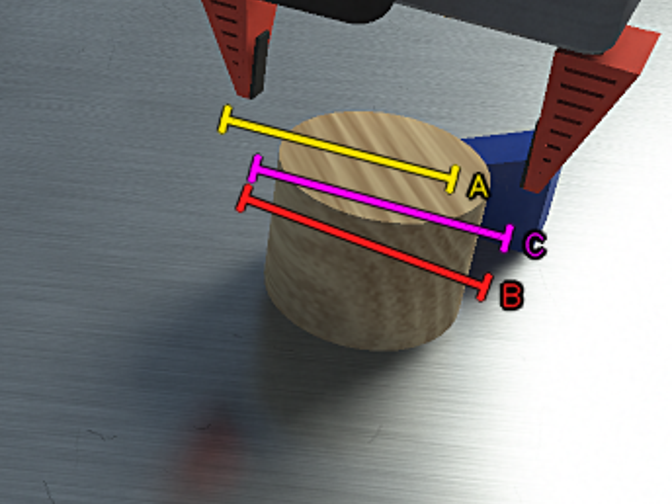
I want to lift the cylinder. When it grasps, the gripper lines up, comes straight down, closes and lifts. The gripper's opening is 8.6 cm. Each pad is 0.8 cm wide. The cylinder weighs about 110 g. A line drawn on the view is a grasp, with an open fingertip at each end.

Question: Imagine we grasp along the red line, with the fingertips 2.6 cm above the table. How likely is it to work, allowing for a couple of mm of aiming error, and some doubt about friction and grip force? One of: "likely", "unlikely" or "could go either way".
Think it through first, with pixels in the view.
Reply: Open fingertips: [244, 198] and [484, 287]
Way in: clear.
The fingers overlap it by 2.5 cm from their tips.
Width at the pads: 6.6 cm
Once gripped, the pads press on it about 15° from head-on.
Weight: about 110 g
Center of mass: [372, 225], 1.1 cm horizontally from the middle of where it's gripped
The pads can hold that.
Answer: likely
